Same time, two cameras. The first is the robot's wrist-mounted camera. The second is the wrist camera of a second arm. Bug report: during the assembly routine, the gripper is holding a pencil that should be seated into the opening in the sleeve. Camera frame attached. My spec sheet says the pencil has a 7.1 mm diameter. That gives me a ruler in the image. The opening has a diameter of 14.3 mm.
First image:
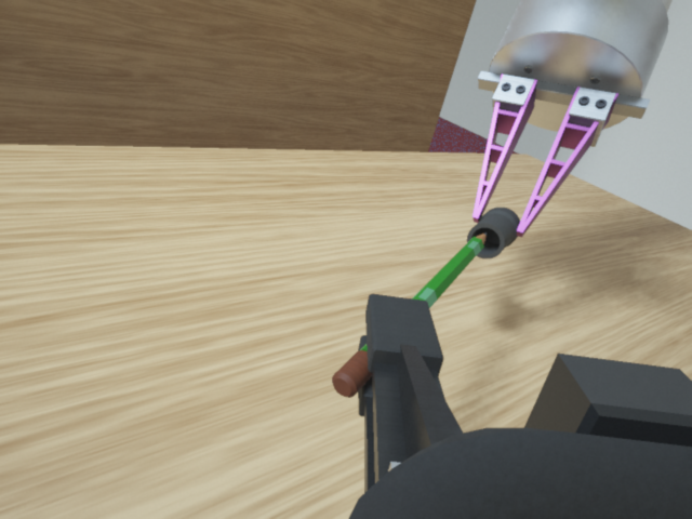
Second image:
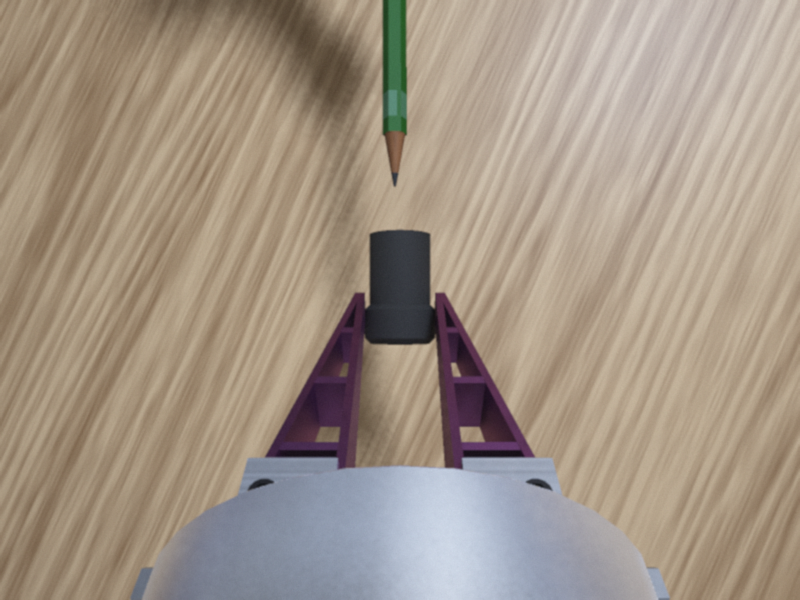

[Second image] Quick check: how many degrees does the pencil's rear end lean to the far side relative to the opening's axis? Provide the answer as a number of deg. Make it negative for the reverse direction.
3
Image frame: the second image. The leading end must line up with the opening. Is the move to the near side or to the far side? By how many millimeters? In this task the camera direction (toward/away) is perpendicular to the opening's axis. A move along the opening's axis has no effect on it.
8.3 mm to the far side
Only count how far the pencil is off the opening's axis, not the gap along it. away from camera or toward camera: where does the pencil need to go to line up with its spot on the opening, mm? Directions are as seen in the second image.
away from camera, 8.3 mm
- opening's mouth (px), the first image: (485, 241)
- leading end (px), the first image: (486, 233)
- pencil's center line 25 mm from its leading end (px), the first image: (469, 251)
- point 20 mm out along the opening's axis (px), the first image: (473, 253)
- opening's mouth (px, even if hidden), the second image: (399, 234)
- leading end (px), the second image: (394, 186)
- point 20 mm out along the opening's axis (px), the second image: (399, 169)
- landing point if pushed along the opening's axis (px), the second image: (394, 230)
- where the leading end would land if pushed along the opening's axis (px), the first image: (493, 226)
